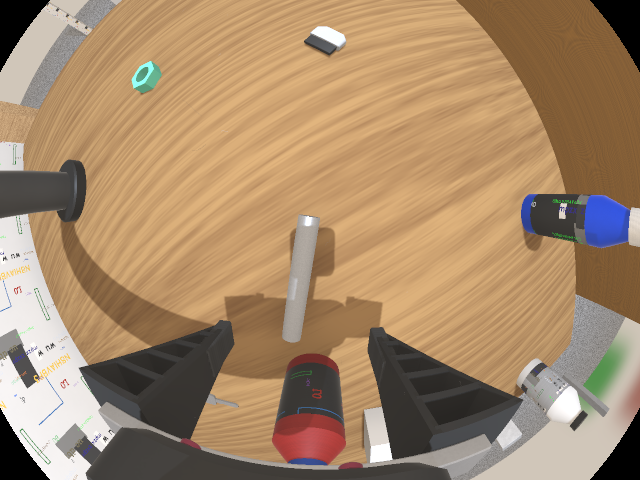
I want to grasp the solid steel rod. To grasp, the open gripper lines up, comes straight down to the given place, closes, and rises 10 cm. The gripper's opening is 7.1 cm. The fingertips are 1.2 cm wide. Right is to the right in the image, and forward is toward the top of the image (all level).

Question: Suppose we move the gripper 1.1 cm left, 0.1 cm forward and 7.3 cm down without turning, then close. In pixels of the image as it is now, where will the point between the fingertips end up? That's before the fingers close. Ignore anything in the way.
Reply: (294, 287)

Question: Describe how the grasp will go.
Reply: It slips out of the fingers as they lift.
